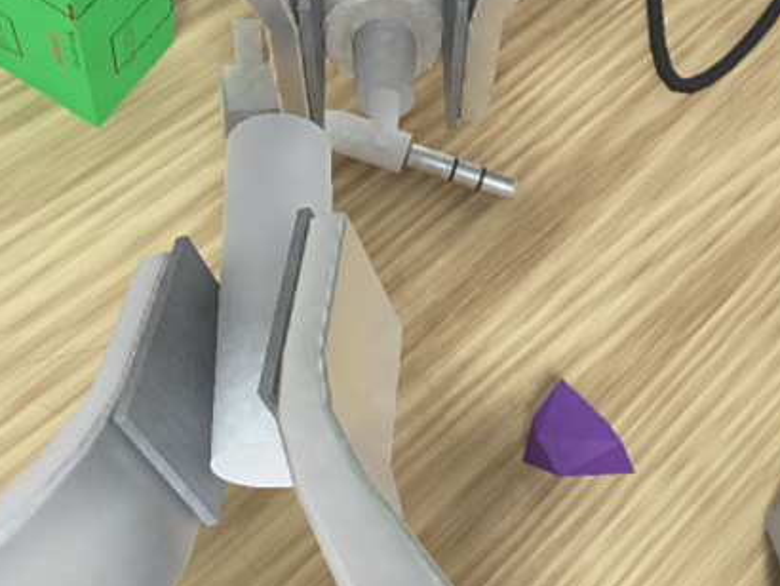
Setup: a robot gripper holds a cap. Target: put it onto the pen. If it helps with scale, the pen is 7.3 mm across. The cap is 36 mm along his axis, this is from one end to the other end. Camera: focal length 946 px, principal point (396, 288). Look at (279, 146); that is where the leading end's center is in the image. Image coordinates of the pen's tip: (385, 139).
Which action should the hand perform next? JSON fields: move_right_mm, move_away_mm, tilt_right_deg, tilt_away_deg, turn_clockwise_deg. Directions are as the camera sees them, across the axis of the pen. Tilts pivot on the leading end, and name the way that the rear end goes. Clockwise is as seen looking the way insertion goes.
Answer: {"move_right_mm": 11.3, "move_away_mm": -1.2, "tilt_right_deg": -2, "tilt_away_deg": 1, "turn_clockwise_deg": 0}

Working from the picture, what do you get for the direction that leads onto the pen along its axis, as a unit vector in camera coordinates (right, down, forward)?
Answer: [-0.02, -0.86, 0.51]

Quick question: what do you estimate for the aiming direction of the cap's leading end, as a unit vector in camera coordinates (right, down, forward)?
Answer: [-0.05, -0.85, 0.52]

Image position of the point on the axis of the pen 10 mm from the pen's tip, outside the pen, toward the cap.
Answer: (386, 216)

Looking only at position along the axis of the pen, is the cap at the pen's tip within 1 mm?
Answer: yes

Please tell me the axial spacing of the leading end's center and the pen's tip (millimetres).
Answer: 0 mm

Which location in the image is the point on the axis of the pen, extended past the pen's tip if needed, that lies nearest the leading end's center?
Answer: (385, 142)

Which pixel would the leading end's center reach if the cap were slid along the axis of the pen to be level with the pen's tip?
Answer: (279, 143)

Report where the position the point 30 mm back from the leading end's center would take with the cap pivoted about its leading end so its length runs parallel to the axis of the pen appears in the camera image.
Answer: (264, 405)

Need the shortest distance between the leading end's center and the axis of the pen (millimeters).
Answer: 11 mm
